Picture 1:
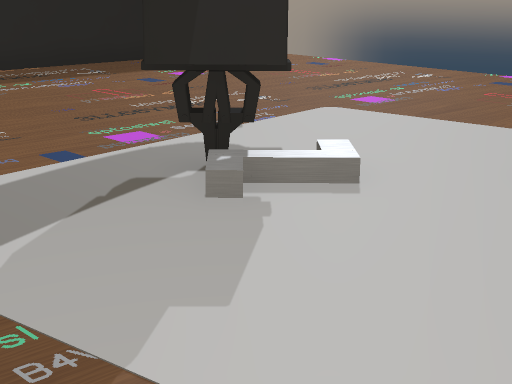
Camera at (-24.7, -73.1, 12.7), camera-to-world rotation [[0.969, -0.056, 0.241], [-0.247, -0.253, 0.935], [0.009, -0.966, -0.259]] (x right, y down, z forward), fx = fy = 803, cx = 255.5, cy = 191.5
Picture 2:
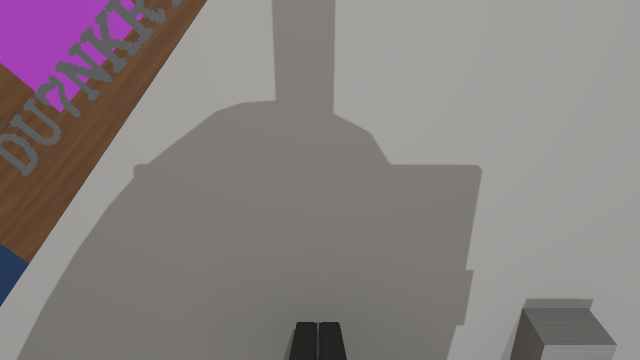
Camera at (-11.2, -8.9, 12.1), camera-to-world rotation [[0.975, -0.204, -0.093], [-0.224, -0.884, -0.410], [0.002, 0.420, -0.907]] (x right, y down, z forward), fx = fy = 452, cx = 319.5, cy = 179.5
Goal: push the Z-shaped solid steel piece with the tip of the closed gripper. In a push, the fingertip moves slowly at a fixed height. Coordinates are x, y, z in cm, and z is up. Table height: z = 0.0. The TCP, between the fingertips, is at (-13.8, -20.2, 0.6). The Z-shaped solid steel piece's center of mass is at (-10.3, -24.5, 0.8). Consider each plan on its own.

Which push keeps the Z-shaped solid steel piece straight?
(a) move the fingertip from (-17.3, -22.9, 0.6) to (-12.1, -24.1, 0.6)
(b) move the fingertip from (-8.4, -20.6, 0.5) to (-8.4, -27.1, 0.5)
(a)

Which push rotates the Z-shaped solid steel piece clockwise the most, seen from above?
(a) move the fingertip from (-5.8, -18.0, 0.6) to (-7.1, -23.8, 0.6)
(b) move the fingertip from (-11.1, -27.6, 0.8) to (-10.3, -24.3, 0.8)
(a)

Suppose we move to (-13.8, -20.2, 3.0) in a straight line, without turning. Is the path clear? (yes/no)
yes

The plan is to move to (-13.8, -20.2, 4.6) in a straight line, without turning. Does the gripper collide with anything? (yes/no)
no

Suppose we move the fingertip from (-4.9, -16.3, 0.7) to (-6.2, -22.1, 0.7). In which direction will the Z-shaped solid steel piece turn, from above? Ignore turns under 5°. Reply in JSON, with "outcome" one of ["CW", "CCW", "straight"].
{"outcome": "CW"}
